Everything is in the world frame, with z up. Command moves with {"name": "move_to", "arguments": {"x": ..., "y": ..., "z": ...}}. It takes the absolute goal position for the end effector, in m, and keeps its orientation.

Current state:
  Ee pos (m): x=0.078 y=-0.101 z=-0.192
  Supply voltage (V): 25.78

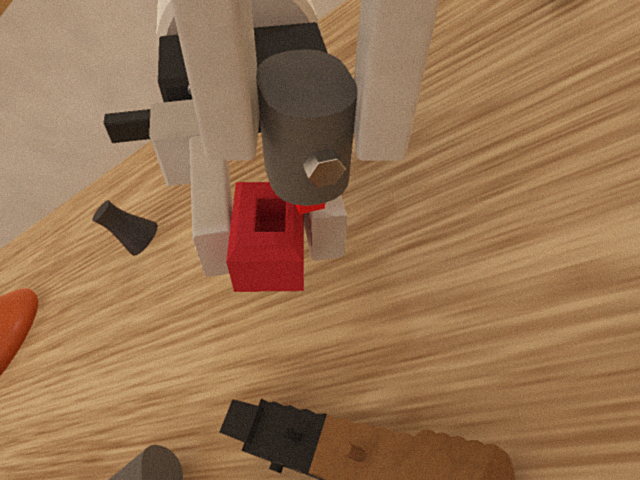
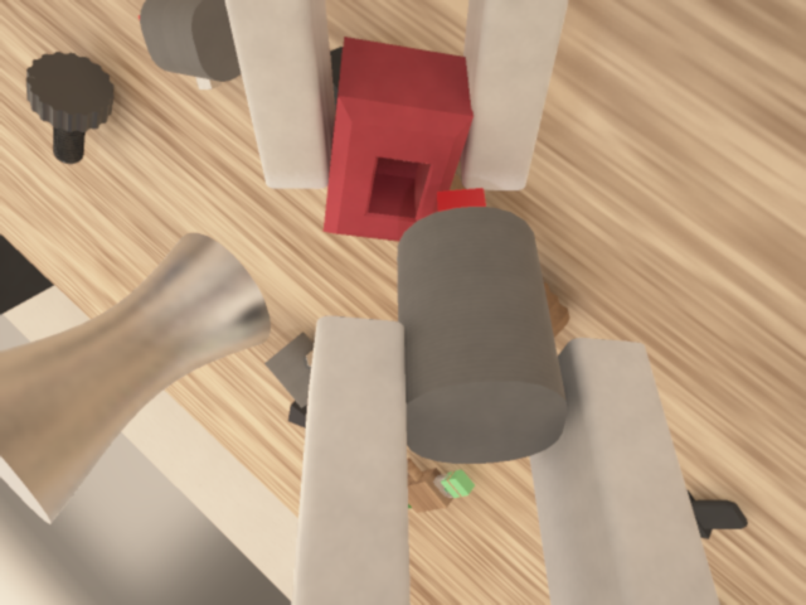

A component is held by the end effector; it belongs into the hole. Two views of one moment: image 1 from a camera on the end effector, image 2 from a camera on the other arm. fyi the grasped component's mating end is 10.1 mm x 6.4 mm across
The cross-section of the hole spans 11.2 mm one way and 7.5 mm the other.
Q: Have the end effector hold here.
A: {"name": "move_to", "arguments": {"x": 0.078, "y": -0.101, "z": -0.192}}
